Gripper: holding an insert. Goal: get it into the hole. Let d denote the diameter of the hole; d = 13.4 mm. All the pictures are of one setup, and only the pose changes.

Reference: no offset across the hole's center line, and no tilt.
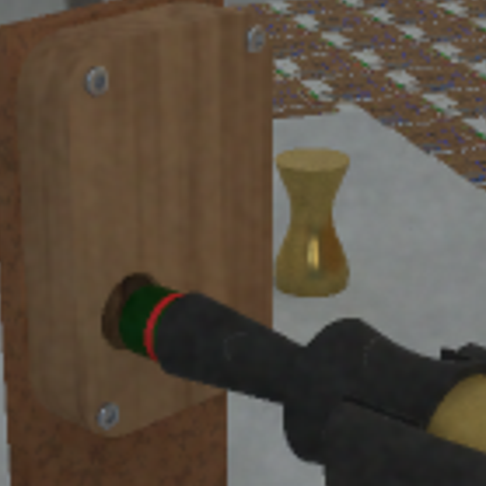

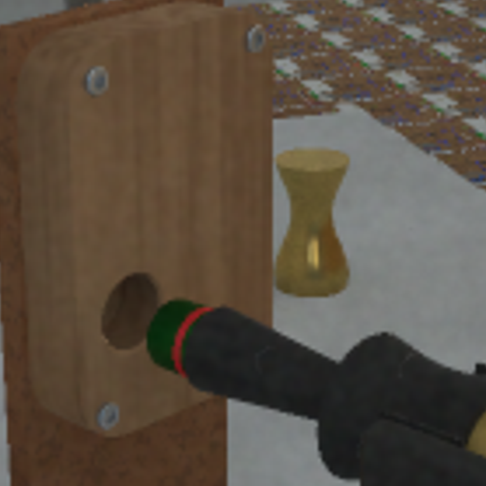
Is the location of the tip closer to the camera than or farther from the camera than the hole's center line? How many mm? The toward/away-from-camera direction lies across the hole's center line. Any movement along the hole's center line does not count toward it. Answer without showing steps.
1.9 mm farther
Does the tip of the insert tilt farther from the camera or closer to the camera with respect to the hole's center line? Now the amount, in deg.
0.5 deg closer
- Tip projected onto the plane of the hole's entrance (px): (139, 320)

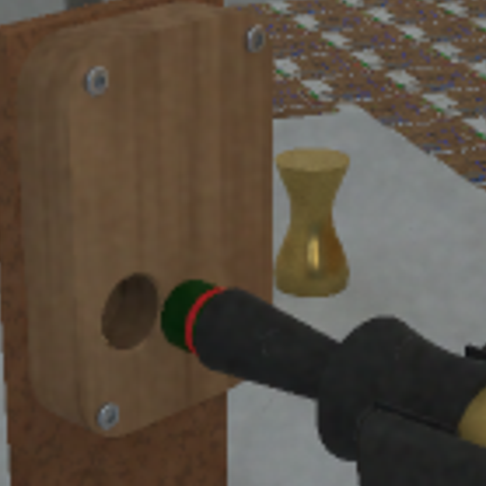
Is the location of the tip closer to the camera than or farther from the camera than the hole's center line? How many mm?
5.9 mm farther
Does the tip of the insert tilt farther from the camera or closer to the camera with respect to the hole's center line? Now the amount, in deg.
2.6 deg farther
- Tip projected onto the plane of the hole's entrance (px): (162, 303)

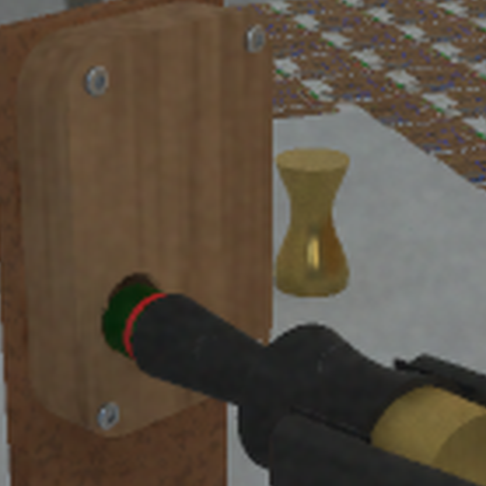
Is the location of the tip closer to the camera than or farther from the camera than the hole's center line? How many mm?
2.9 mm closer
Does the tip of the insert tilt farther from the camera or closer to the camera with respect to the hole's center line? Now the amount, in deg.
6.0 deg farther
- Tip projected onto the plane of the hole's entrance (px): (120, 313)

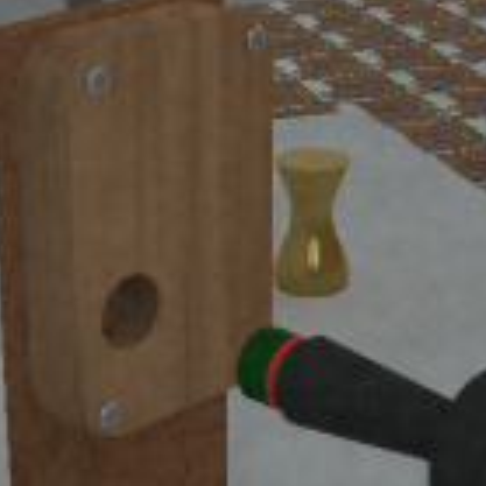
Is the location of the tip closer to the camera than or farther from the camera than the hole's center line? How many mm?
0.1 mm closer
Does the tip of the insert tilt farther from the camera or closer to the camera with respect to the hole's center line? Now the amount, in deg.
0.0 deg
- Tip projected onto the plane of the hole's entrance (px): (133, 312)

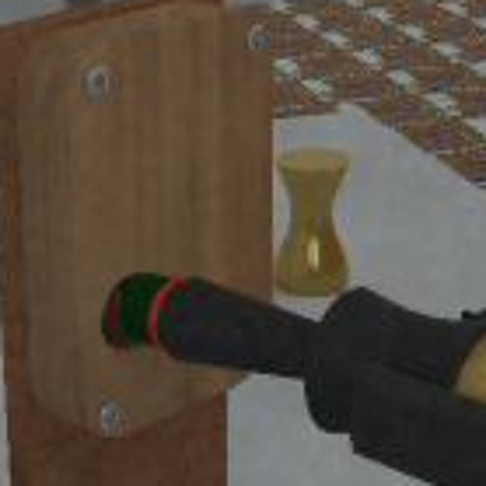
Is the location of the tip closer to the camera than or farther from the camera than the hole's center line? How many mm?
0.8 mm farther
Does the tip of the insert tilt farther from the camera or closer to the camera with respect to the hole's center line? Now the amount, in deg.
4.0 deg closer
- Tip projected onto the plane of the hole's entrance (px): (139, 305)
